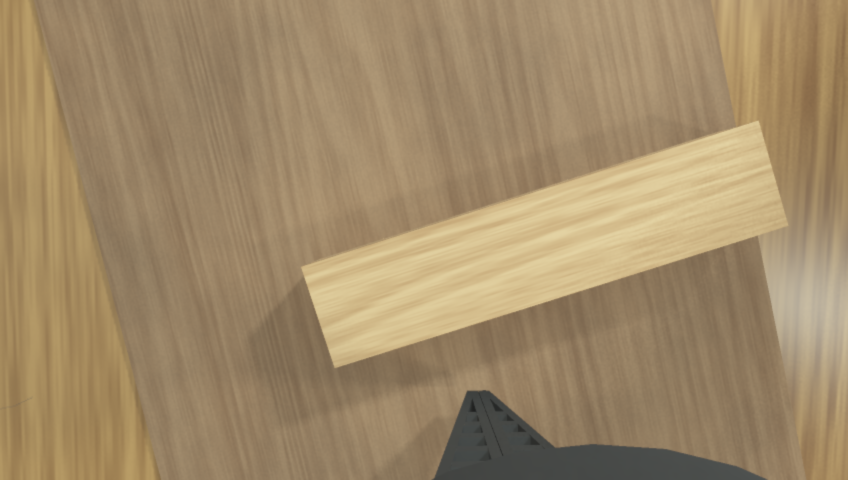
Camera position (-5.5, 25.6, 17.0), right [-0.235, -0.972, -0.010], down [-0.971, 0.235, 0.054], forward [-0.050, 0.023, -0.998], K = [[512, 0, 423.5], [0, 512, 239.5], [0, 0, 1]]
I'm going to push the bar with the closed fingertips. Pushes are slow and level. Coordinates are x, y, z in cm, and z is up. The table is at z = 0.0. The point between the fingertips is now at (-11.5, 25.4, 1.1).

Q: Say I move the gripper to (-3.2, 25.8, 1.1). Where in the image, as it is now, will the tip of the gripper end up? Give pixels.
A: (404, 142)

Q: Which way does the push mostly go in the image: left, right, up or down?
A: up

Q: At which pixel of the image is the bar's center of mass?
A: (534, 243)

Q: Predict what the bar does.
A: It slides, and turns clockwise by about 45° (seen from above).
